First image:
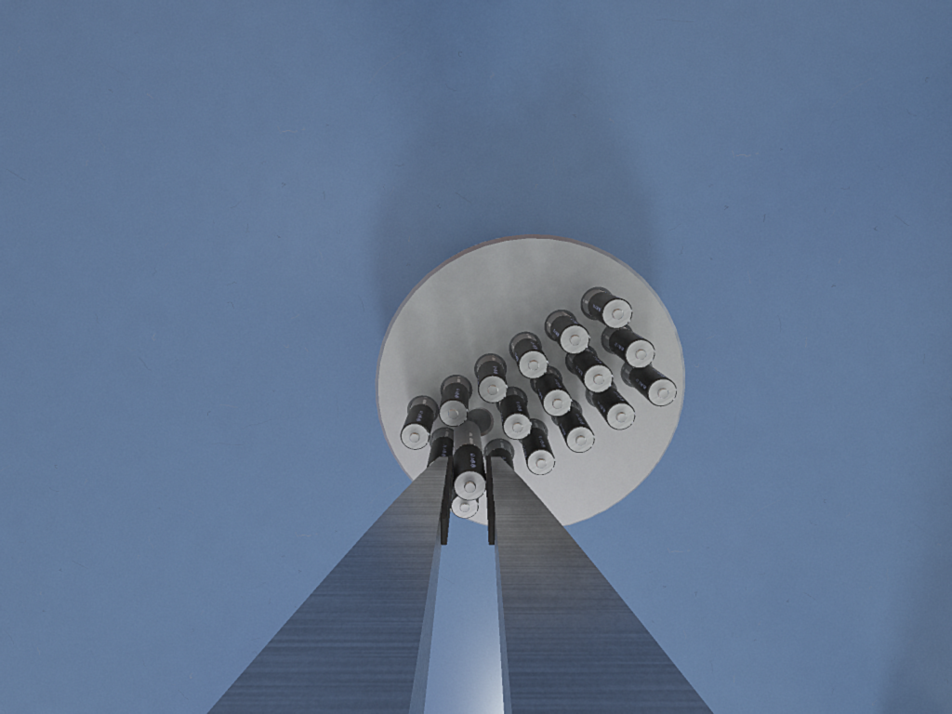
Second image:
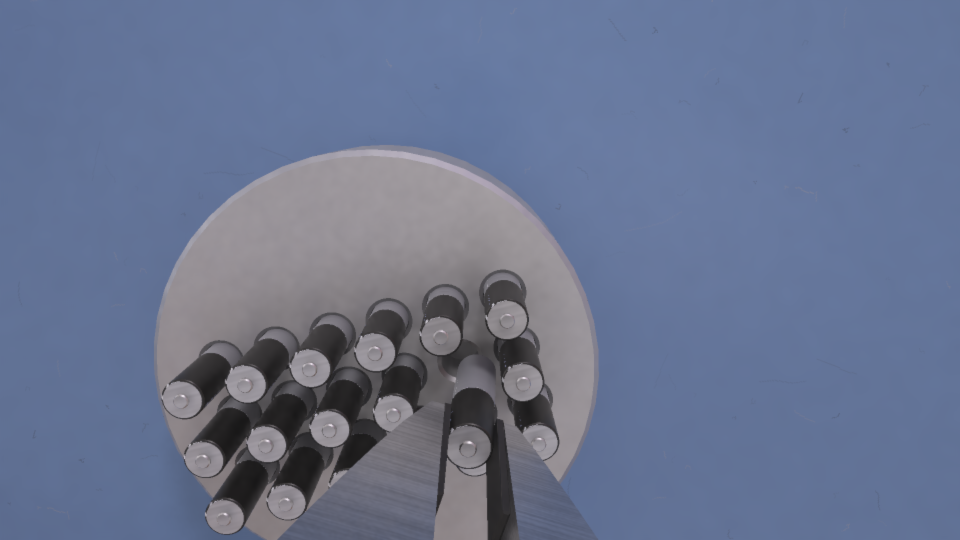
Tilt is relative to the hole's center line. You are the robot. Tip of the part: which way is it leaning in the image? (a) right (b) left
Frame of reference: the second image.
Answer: a
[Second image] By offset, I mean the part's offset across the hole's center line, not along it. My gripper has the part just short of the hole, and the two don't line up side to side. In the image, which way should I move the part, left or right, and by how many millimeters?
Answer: Left, 5 mm
